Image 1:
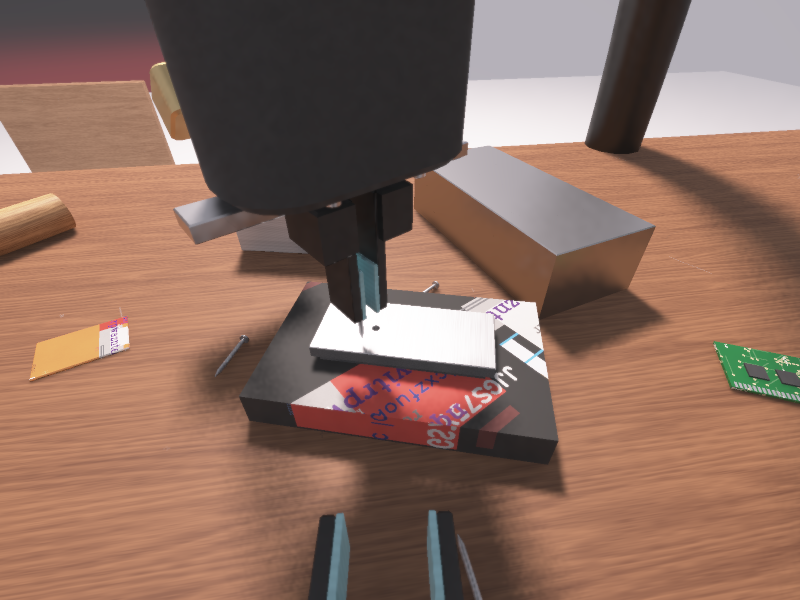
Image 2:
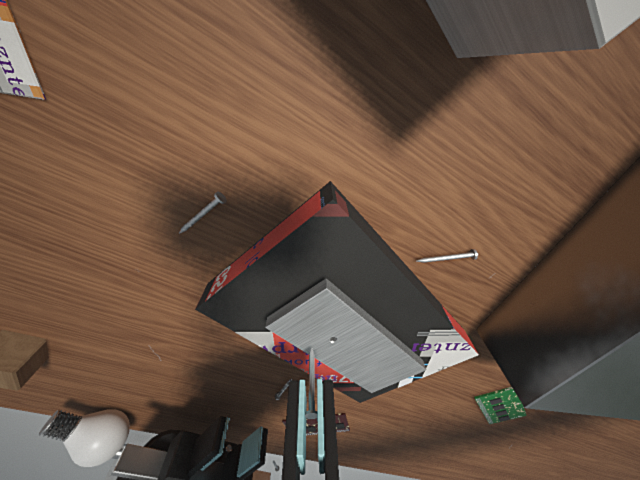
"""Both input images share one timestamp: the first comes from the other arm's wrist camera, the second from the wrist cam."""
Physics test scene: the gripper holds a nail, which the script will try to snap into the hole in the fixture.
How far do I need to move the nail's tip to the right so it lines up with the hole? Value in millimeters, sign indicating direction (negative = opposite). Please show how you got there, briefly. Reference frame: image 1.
Tip at (362, 338), hole at (375, 328)
Gap along the axis ≈ 2.1 mm
Pushed straight in, it lands at (362, 341)
Its miss has a component of 14.5 px to the left
Scale that way ≈ 2.05 px/mm
Offset = 14.5 / 2.05 = 7.1 mm
Answer: +7.1
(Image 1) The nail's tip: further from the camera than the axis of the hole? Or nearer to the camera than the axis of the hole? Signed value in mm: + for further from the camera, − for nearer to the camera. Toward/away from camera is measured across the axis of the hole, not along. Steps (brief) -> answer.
Image 1: tip at (362, 338), hole at (375, 328)
Image 2: tip at (311, 348), hole at (333, 339)
Let g be the gap along the axis, d the offset away from image 1's camera, and s the offset to the right in image 1
s ≈ -7.0 mm
In image 1 it looks -4.4 mm out along the axis: 0.73 g + 0.68 d + 0.02 s = -4.4
In image 2 it looks 3.2 mm out along the axis: 0.83 g - 0.45 d + 0.34 s = 3.2
Solving: g = 2.1 mm, d = -8.5 mm
Answer: -8.5
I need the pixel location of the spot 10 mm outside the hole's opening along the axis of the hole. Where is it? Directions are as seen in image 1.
(374, 312)
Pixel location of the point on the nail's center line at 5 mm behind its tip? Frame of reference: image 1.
(361, 330)
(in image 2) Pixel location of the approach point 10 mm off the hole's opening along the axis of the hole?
(334, 359)
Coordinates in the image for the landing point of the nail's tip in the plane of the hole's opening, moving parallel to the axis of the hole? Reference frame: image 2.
(311, 344)
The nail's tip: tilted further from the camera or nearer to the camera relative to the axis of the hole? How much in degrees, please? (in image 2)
0 degrees
